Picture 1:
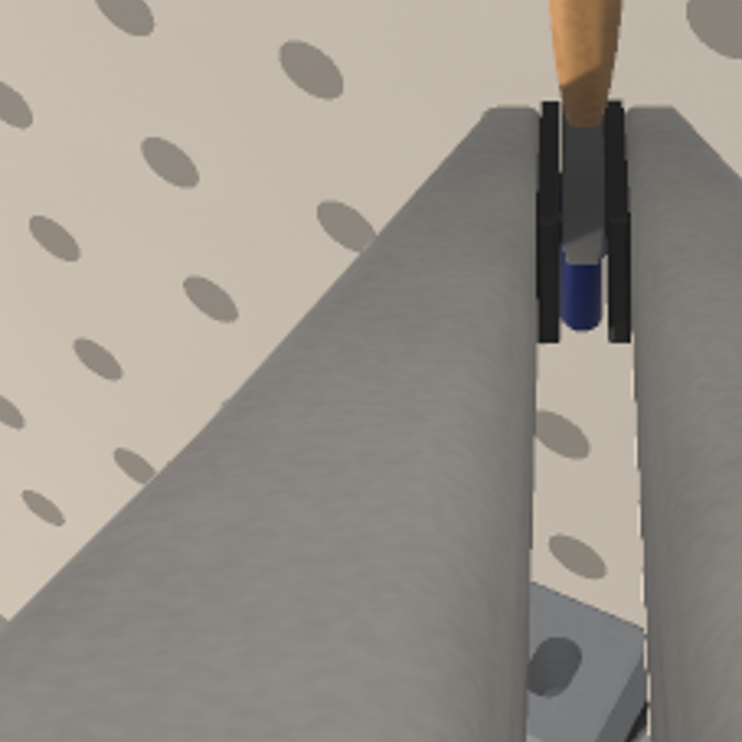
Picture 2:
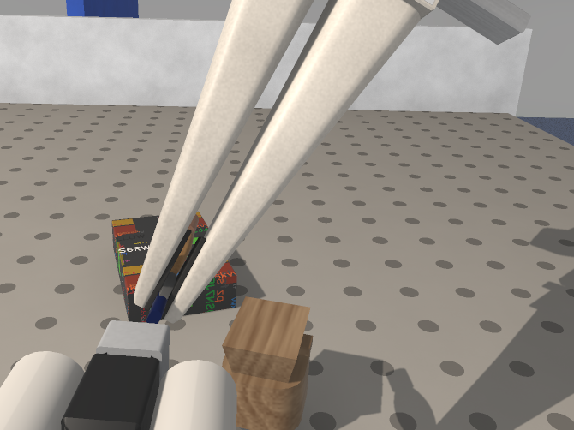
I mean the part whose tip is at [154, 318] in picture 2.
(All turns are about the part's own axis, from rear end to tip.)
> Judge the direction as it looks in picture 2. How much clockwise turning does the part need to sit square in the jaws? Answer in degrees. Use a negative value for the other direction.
0
